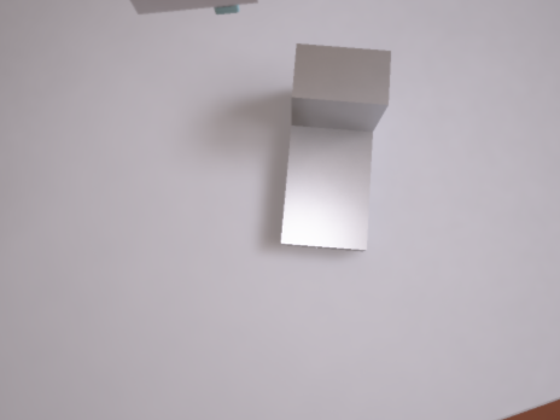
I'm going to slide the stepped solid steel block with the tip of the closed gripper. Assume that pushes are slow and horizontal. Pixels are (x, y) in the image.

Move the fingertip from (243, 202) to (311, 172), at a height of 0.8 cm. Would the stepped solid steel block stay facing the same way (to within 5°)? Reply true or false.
false
